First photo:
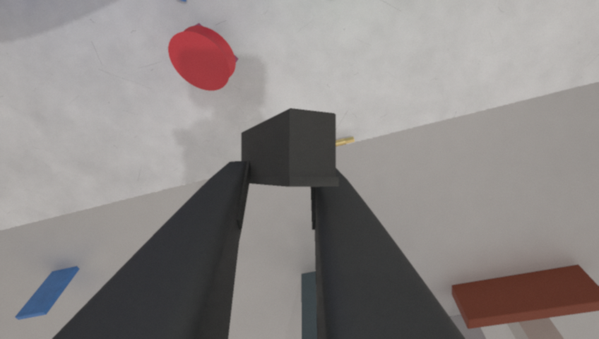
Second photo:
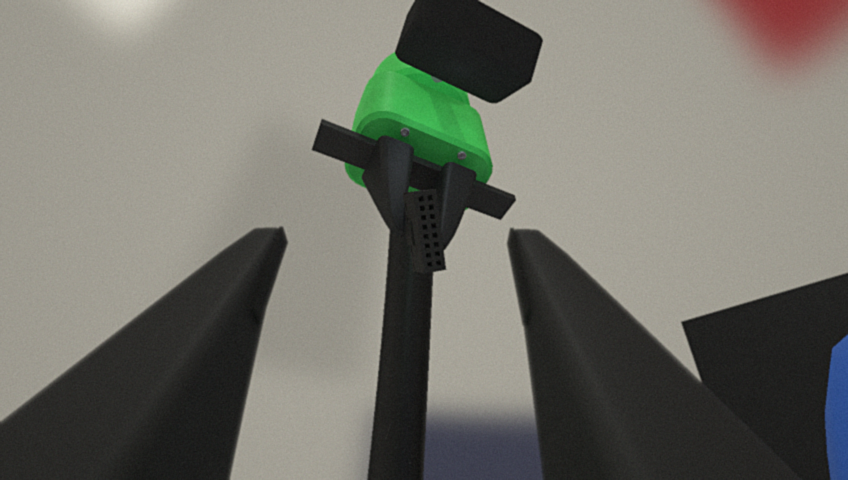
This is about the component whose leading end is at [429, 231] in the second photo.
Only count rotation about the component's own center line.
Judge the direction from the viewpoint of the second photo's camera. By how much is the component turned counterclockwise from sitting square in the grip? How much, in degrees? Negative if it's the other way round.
26

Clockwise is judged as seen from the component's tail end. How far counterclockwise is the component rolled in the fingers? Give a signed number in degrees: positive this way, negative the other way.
-26

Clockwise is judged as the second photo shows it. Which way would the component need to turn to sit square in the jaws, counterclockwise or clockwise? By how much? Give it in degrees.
clockwise, 26°

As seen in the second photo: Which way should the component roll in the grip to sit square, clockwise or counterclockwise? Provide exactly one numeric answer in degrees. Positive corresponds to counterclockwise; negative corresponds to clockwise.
-26
